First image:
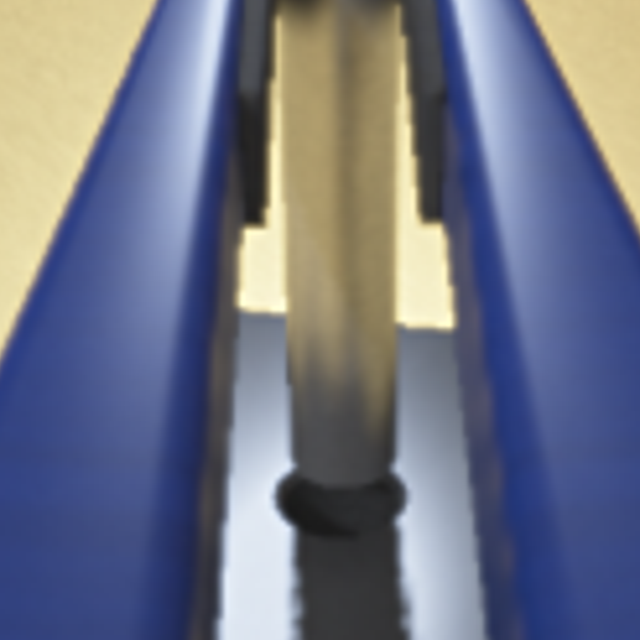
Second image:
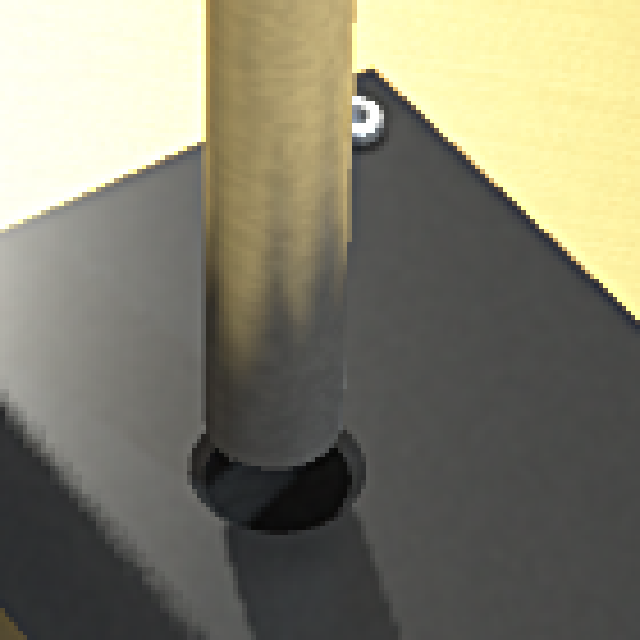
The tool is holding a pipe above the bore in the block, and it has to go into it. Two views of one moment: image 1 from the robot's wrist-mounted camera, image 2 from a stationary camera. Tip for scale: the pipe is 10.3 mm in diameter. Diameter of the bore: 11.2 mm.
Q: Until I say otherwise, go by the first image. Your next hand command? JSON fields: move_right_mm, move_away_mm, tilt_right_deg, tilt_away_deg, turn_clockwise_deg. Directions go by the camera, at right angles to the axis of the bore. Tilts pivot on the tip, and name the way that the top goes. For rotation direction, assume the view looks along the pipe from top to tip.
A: {"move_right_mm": -0.4, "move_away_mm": 0.1, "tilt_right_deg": 0, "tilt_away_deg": 0, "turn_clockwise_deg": 0}
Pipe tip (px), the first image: (343, 455)
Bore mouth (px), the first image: (340, 496)
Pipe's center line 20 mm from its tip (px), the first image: (341, 289)
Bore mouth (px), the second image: (277, 468)
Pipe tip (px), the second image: (273, 418)
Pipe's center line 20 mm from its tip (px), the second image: (276, 220)
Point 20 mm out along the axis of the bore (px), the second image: (280, 276)
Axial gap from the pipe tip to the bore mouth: 6 mm
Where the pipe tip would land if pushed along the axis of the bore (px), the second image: (272, 470)
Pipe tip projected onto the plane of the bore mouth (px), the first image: (344, 497)
